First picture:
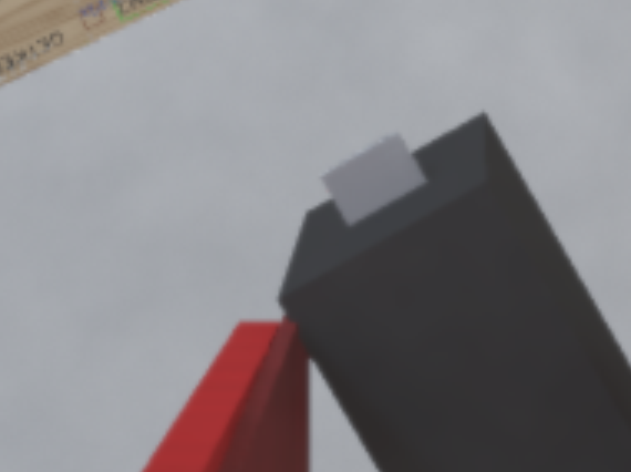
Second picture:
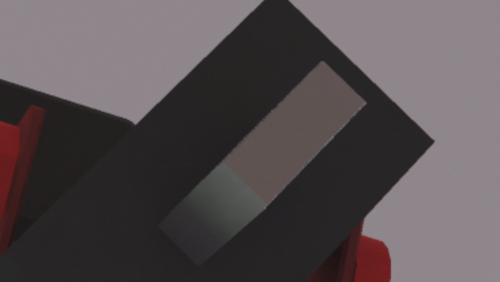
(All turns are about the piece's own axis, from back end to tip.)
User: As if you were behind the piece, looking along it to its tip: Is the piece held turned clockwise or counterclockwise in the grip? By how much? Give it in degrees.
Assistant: counterclockwise, 29 degrees
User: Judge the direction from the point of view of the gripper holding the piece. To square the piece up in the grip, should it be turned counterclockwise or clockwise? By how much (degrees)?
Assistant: clockwise, 29 degrees
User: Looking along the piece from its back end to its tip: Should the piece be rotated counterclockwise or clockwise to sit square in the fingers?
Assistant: clockwise
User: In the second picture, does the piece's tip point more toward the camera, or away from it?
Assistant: toward
